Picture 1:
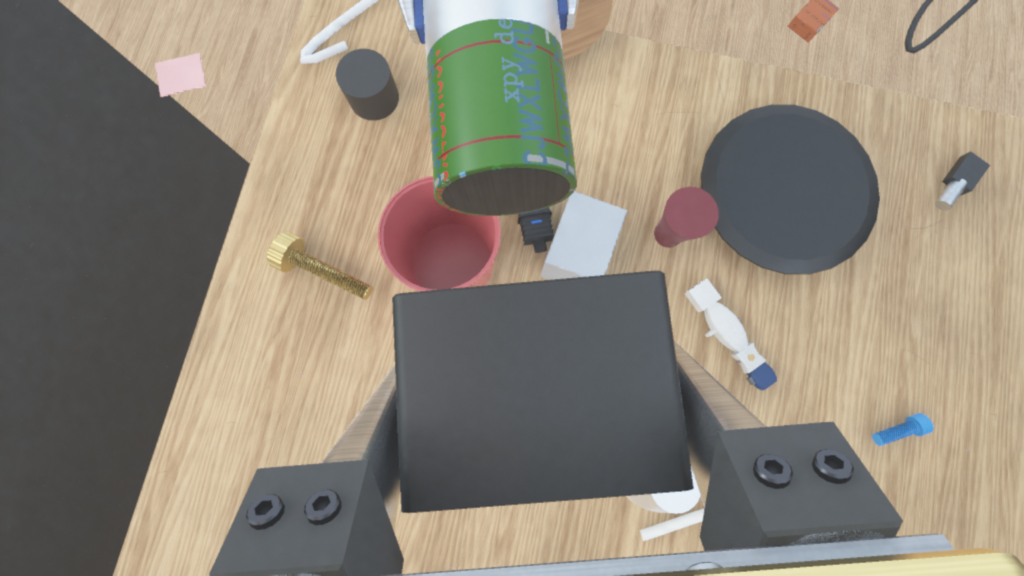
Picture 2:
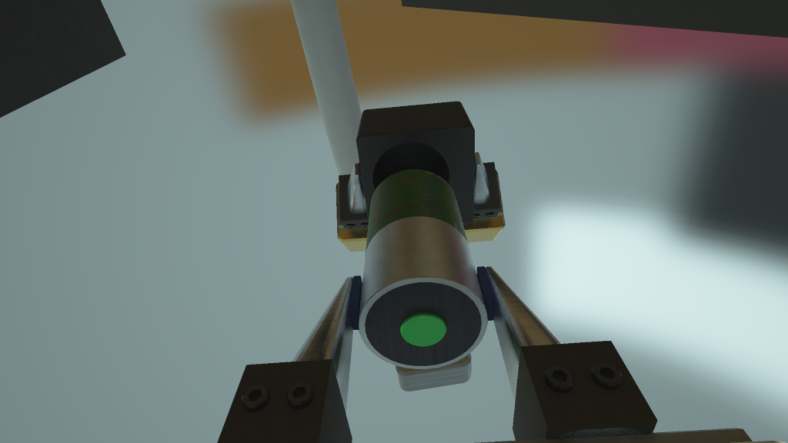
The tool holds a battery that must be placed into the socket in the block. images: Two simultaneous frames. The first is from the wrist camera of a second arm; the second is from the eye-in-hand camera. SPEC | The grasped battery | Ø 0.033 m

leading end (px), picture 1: [506, 194]
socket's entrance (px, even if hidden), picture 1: [515, 303]
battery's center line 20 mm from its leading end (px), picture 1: [499, 114]
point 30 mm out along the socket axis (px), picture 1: [504, 176]
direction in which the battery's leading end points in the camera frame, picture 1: [0.08, 0.98, -0.18]
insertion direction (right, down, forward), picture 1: [0.08, 0.98, -0.18]
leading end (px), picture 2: [413, 208]
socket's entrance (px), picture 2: [411, 178]
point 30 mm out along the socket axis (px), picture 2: [413, 214]
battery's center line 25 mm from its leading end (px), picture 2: [416, 246]
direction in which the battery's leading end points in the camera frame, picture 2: [-0.01, -0.52, 0.85]
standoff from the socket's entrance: 25.7 mm
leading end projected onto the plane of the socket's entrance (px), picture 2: [411, 178]
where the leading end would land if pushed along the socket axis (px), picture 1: [515, 303]
